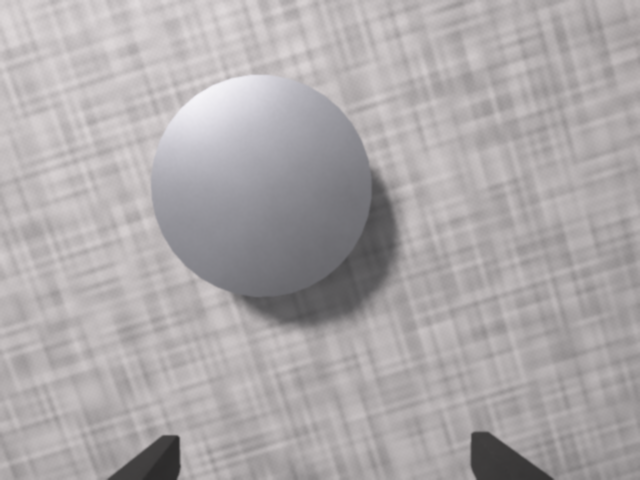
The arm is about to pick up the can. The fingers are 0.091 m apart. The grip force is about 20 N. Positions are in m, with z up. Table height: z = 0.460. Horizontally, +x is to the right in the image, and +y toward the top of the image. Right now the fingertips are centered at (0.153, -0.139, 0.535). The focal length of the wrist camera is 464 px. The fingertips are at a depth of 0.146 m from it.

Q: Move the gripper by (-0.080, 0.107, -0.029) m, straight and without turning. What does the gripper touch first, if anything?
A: Nothing
